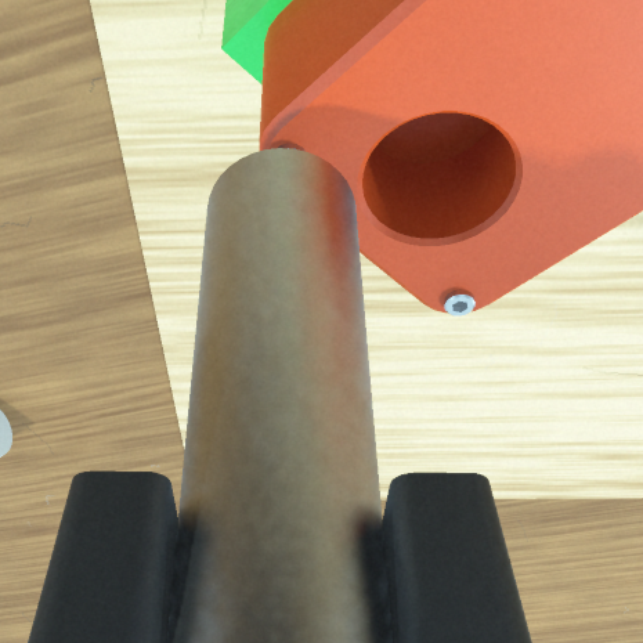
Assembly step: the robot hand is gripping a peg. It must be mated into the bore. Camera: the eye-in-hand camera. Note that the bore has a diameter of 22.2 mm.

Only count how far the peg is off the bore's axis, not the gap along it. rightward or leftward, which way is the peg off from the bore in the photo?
leftward
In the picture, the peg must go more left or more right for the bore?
More right
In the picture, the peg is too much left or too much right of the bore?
Too much left
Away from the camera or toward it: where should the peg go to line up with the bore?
Away from it
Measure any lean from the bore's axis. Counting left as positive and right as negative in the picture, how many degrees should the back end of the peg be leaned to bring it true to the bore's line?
2°
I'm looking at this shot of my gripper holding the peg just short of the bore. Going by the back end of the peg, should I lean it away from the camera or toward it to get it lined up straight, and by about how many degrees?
Away from the camera, 6°
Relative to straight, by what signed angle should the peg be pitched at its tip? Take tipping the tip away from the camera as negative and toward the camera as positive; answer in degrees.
+6°
